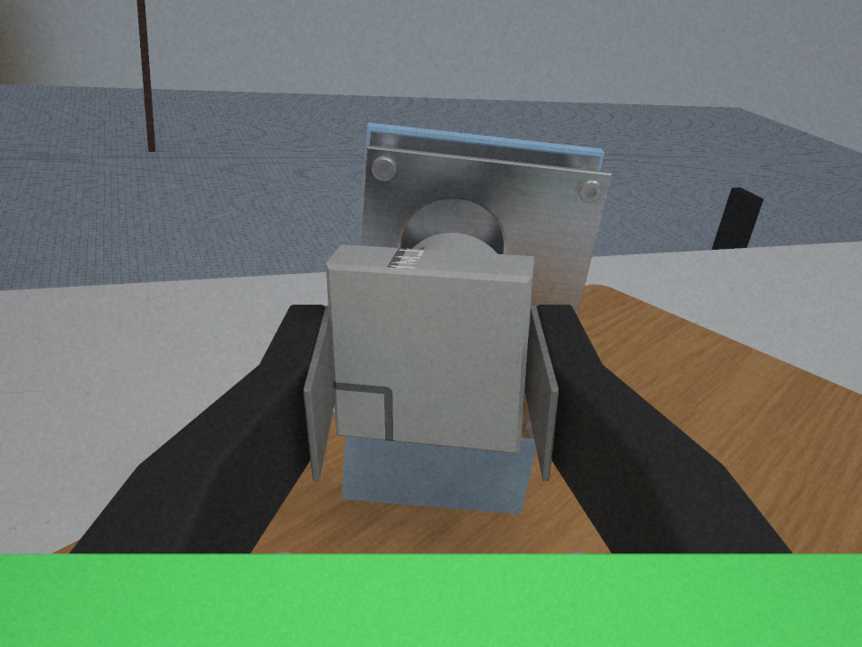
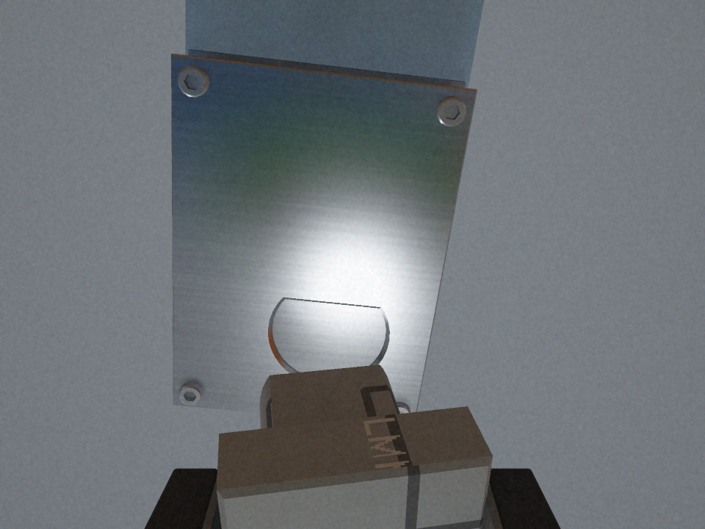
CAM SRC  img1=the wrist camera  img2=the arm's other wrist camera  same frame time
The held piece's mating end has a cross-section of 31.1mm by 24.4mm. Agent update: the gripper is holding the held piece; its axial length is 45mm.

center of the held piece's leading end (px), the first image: [453, 287]
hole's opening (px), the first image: [452, 249]
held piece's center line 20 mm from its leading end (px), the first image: [442, 317]
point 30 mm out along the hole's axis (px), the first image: [455, 293]
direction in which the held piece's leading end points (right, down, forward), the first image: [0.16, -0.42, 0.89]
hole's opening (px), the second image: [328, 335]
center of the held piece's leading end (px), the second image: [326, 400]
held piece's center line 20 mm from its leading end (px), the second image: [338, 462]
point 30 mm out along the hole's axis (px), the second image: [324, 399]
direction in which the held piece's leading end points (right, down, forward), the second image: [-0.16, -0.45, 0.88]
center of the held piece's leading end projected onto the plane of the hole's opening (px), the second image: [330, 338]
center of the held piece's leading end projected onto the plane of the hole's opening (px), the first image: [451, 245]
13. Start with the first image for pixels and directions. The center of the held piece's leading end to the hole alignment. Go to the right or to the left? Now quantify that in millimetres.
0.3 mm right
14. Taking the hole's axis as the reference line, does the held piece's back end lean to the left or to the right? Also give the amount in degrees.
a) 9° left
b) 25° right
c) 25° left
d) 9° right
a
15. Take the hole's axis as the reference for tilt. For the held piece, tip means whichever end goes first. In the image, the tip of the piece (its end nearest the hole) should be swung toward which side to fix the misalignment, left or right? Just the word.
left
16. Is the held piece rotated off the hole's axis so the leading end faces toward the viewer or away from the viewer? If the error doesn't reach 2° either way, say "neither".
away
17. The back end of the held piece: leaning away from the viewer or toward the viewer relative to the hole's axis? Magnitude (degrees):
5° toward
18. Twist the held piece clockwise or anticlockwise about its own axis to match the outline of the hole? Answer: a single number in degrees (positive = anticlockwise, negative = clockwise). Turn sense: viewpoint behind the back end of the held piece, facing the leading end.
-6
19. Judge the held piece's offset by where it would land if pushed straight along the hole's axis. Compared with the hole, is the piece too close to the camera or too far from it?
Too close
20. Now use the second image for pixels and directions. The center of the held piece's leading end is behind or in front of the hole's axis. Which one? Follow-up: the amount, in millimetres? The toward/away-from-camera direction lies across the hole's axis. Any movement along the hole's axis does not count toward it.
1.2 mm behind
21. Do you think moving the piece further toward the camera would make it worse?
No
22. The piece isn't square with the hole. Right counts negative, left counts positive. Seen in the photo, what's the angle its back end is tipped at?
-10°
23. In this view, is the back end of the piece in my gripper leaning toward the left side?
No
